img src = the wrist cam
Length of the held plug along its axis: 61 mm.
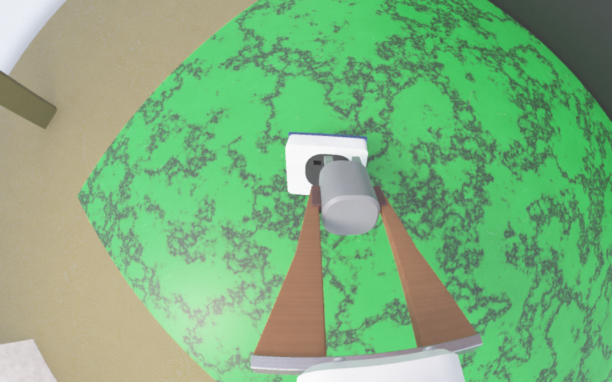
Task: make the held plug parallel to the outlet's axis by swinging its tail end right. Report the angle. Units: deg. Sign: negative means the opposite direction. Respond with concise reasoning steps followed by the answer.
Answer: Tip at (341, 168)
50 mm back along its center line: (349, 207)
If it were straight, that would be at (339, 211)
The difference has a component of 9.0 px right
At about 1.5 px/mm, that's 9.0 / 1.5 = 6.0 mm
Its tail end leans asin(6.0 / 50) = 7° that way, so its tip points left
Answer: -7
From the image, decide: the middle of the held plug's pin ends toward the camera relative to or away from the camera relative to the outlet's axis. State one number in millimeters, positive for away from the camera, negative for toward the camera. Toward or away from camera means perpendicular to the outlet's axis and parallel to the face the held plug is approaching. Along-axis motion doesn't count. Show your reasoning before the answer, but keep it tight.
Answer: Tip at (341, 168), outlet at (329, 172)
Gap along the axis ≈ 17.7 mm
Pushed straight in, it lands at (341, 156)
Its miss has a component of 16.3 px toward the camera
Scale that way ≈ 0.93 px/mm
Offset = 16.3 / 0.93 = 17.5 mm
Answer: -17.5
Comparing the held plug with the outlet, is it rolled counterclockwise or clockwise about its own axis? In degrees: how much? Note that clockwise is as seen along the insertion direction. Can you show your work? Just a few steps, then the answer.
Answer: Across its tip, its midline runs from (323, 168) to (357, 168)
Matched to the outlet, that would run from (323, 168) to (357, 168)
So it's rolled about 0°
Answer: 0 degrees
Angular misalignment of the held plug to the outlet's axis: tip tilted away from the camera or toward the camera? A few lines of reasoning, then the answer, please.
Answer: If it were straight, the held plug would be seen about 35° from end-on
It's seen about 32° from end-on
Its tail end leans 35 - 32 = 3° toward the camera, so its tip points away from the camera
Answer: Away
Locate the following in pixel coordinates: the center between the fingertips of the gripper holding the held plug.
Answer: (345, 189)
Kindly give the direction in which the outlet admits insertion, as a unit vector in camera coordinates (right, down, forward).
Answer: [0.12, -0.64, 0.76]
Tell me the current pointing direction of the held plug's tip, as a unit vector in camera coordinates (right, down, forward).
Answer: [0.00, -0.59, 0.81]
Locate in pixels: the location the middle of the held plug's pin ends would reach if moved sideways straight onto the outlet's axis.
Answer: (328, 184)
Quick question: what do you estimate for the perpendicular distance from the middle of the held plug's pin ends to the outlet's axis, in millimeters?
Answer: 20.2 mm
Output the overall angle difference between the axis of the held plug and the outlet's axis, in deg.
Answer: 8 degrees
